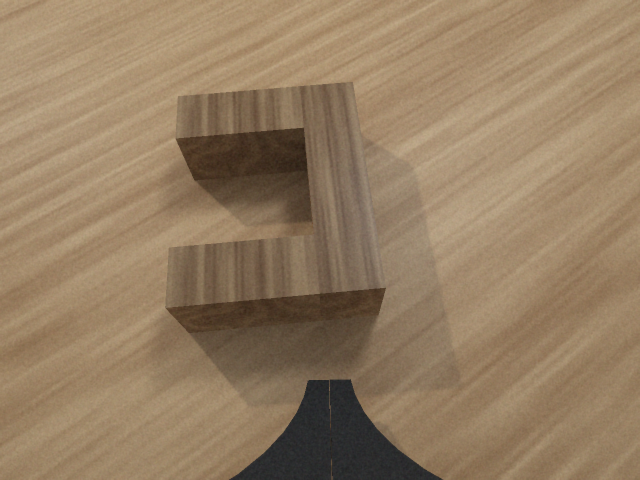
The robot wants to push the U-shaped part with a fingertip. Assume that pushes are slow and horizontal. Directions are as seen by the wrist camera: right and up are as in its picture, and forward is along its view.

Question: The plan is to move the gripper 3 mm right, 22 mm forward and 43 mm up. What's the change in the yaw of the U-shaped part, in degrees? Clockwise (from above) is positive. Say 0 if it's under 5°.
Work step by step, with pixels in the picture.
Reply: The push goes from (329, 400) to (336, 266).
In the picture, it goes mostly up.
The center of mass is at (290, 200). Projected to the push's height, it's at (291, 208).
The push's line passes right of the center of mass.
Pushing up, right of the center of mass, turns it counterclockwise.
Answer: -6
